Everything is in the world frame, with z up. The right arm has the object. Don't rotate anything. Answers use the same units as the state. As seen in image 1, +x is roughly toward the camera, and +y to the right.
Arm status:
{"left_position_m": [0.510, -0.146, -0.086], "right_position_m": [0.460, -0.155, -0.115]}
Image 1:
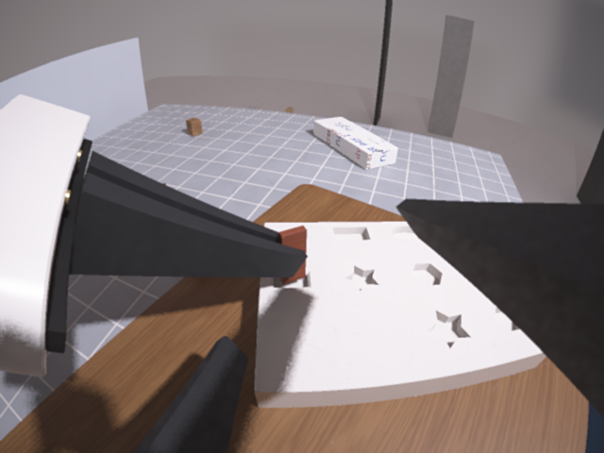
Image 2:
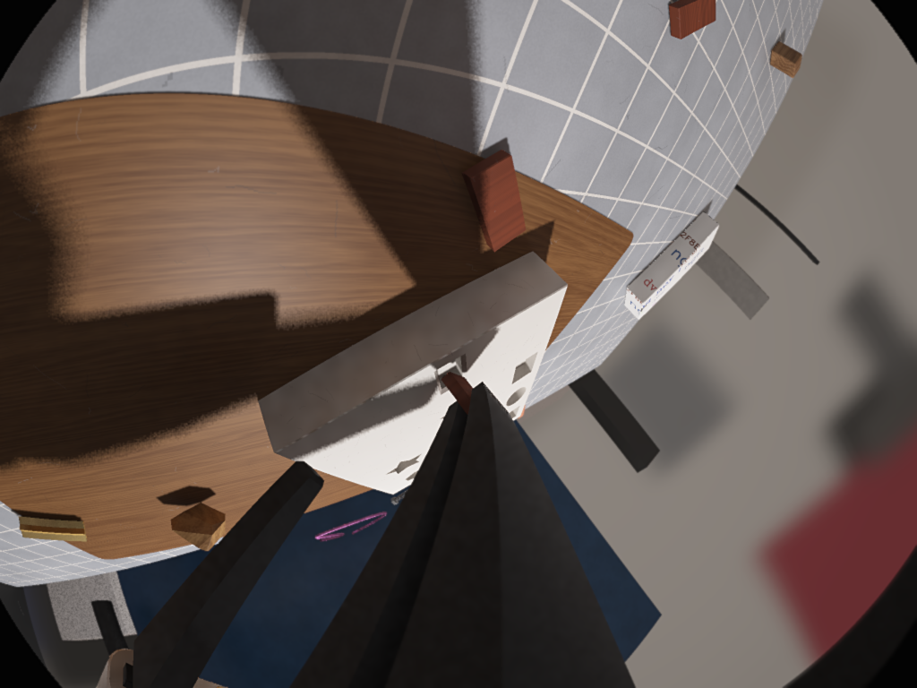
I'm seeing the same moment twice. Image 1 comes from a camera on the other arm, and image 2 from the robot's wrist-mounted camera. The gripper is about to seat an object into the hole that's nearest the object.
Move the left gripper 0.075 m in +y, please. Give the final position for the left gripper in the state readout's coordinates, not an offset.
[0.510, -0.071, -0.086]
